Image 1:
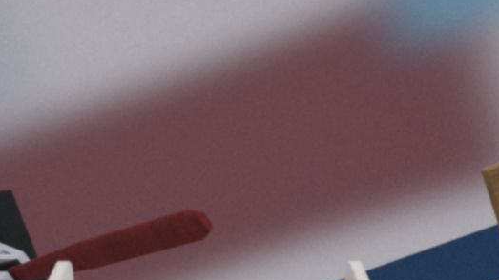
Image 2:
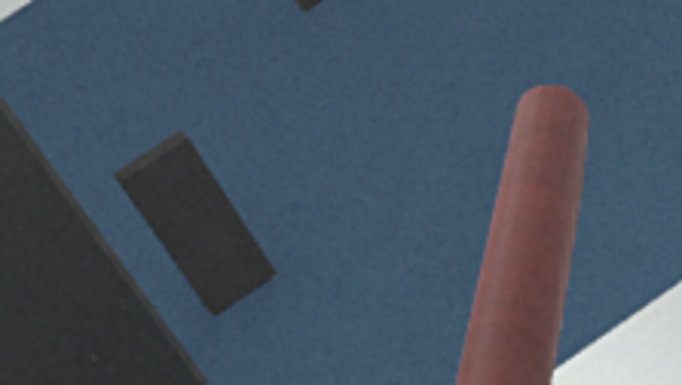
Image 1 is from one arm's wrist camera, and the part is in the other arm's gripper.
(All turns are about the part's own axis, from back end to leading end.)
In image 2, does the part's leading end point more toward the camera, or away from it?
away

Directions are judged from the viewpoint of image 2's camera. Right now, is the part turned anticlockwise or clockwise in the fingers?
clockwise
